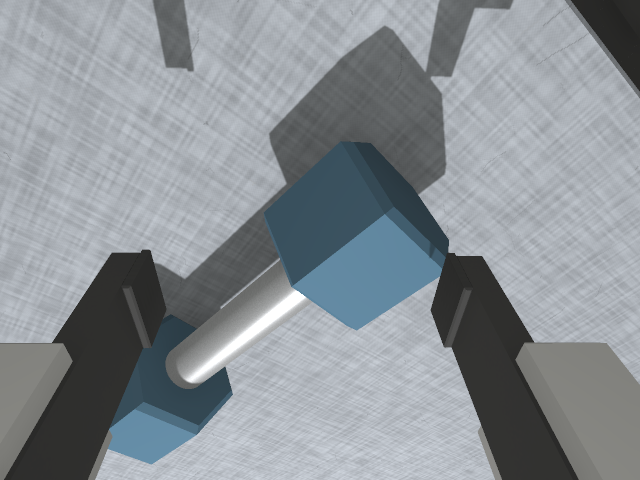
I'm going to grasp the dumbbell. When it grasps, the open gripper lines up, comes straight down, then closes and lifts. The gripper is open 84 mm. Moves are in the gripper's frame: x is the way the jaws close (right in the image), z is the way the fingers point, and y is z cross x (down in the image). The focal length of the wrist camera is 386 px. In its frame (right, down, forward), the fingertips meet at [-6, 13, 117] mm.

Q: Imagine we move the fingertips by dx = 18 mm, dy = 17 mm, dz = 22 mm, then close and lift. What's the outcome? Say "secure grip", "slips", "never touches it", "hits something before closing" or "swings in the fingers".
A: slips

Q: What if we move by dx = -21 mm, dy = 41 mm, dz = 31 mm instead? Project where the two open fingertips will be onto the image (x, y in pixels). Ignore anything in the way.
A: [151, 305] and [349, 305]

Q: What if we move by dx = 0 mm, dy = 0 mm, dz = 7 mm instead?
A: [165, 266] and [431, 268]

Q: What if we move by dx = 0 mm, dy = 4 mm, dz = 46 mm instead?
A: [196, 211] and [404, 214]

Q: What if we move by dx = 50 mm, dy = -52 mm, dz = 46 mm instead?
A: [326, 65] and [578, 73]

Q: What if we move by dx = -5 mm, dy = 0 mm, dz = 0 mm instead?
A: [140, 280] and [420, 282]
